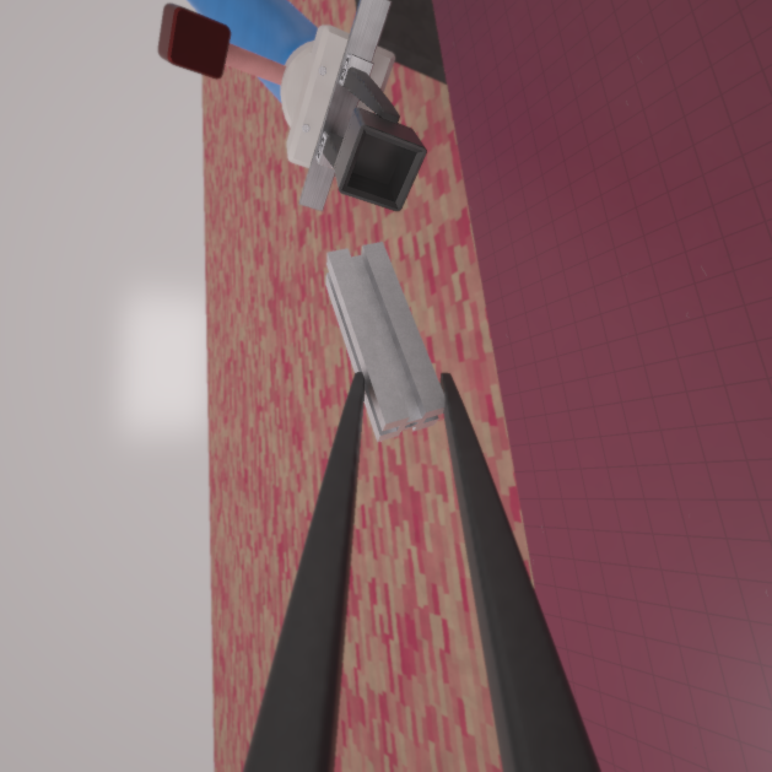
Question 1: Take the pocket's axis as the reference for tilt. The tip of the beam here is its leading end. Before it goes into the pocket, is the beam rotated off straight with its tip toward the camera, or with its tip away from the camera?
It's rotated with its tip toward the camera.
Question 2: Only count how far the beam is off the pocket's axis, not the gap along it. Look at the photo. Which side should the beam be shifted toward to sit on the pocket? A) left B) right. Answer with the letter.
B
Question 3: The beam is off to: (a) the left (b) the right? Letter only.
a
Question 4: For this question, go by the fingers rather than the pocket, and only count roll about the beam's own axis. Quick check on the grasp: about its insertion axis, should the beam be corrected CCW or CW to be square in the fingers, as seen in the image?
CCW
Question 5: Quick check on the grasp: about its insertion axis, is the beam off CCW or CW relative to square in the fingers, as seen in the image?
CW
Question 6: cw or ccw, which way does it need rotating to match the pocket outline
cw
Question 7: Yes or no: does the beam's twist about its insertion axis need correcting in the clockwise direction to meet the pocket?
Yes
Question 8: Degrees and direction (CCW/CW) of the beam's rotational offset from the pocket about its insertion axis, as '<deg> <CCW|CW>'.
21 CCW
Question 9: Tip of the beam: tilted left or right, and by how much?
Left by 5°
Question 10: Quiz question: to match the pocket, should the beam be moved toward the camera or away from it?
Toward it
